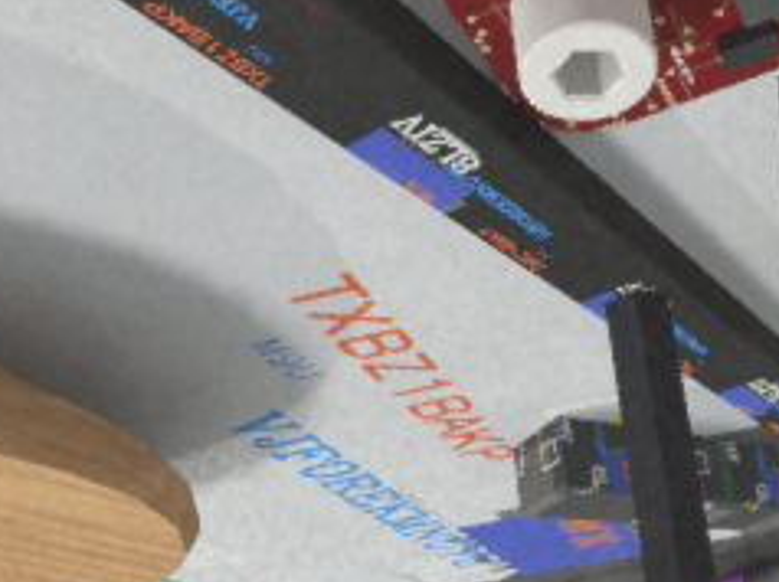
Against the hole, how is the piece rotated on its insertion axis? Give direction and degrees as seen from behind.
Clockwise 16°

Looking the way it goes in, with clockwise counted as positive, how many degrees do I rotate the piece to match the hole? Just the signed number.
-16

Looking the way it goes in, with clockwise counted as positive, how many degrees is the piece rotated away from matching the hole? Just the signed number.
+16

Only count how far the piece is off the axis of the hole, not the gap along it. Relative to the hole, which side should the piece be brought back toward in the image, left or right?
Left

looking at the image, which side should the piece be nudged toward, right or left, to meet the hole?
left
